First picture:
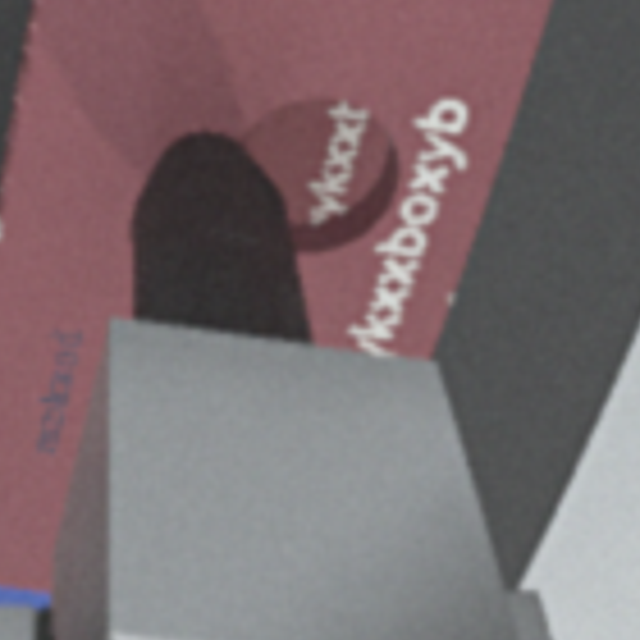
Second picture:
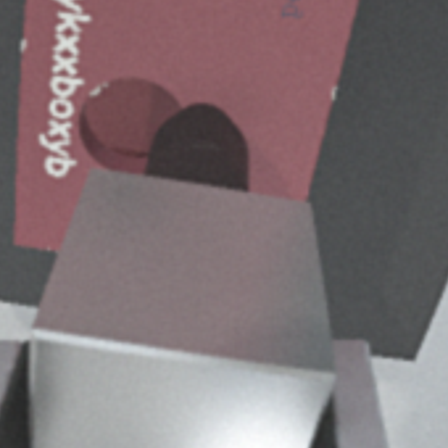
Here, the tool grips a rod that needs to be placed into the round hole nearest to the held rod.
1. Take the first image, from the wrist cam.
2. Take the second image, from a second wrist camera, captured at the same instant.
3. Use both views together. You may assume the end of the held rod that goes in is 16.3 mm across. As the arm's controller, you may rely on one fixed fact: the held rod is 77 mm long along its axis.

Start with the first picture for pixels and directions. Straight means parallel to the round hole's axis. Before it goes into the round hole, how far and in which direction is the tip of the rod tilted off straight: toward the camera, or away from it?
3° toward the camera
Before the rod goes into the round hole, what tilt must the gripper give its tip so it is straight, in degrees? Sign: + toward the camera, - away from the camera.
-3°
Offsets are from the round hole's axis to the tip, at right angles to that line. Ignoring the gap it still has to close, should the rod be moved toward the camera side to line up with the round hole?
No
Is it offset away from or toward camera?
Toward
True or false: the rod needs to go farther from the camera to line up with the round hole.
True
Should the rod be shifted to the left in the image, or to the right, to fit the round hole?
It should be shifted to the right.
